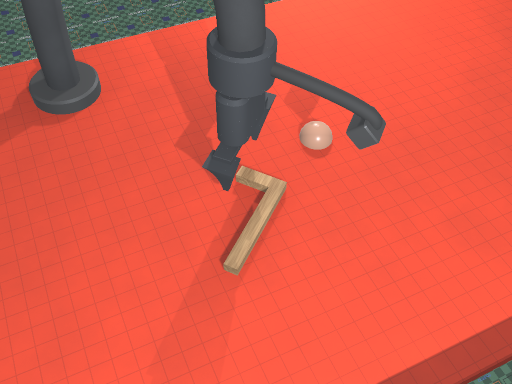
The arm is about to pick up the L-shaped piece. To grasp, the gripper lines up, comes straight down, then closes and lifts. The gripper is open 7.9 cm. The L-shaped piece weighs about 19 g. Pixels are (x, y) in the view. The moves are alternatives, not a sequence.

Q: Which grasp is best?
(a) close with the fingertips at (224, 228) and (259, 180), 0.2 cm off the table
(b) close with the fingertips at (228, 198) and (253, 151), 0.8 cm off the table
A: (b)
